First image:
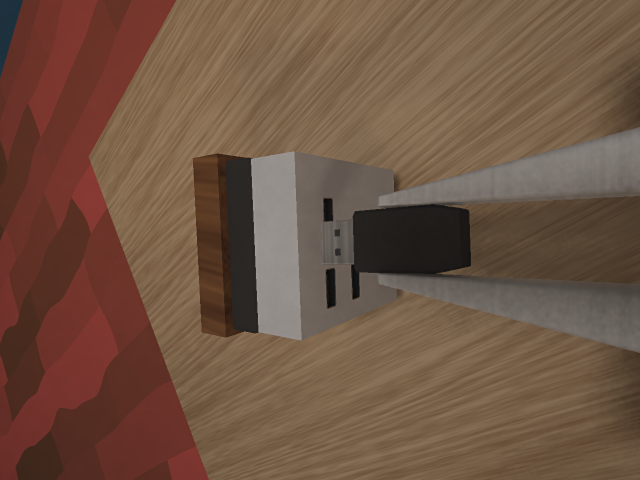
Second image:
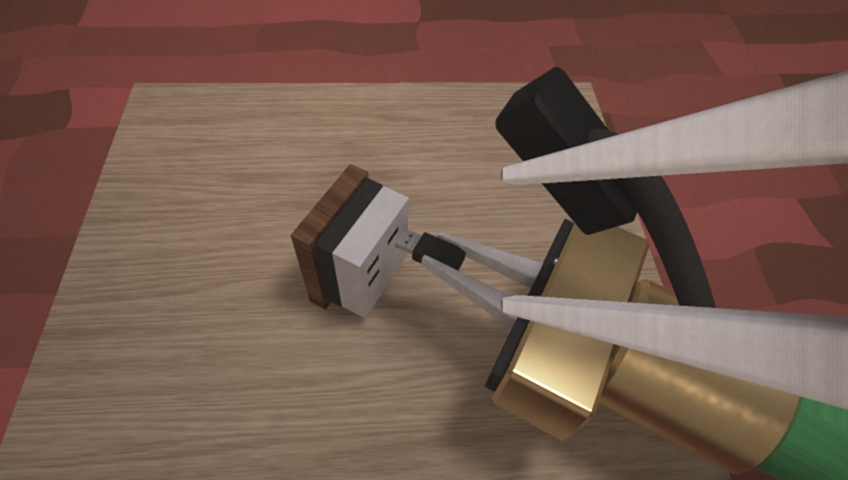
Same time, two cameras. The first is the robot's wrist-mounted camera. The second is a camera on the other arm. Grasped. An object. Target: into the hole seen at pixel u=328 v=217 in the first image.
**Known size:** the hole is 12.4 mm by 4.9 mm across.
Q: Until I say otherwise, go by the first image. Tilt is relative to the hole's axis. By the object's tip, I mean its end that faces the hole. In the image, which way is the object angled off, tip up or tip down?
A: Tip down

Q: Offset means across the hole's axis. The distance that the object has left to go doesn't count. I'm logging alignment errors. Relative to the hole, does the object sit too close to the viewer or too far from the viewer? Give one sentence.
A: It sits too close to the viewer.

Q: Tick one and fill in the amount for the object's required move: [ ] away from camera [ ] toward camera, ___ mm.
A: Away from camera, 14 mm

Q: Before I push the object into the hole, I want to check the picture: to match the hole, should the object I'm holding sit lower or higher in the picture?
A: higher

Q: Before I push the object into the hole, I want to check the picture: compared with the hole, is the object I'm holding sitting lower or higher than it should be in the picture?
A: lower

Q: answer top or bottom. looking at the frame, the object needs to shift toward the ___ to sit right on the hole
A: top
